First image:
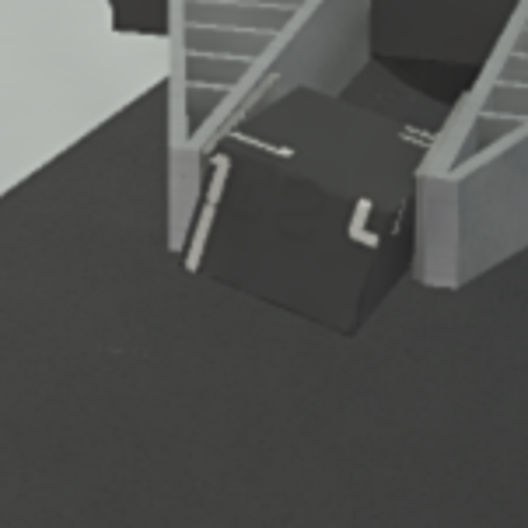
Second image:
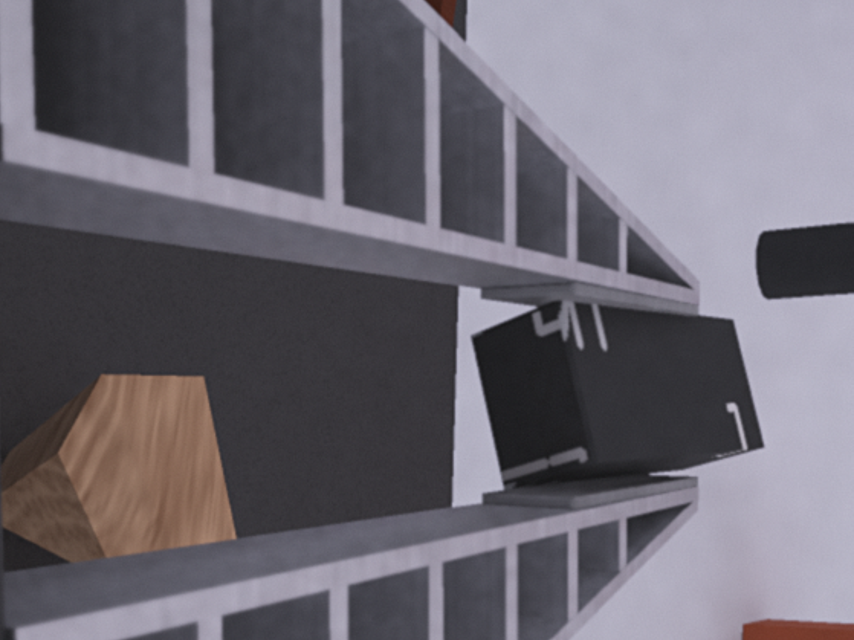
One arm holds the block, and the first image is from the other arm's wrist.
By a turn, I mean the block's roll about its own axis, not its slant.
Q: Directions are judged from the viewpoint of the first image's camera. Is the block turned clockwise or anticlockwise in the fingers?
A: Clockwise
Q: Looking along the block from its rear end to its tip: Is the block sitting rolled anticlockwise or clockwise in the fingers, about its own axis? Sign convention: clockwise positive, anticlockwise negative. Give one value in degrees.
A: -16
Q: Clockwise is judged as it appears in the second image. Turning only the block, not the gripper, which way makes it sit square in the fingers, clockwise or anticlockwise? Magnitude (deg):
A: Clockwise, 16 degrees
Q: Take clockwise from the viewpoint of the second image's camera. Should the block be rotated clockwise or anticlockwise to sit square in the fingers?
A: Clockwise
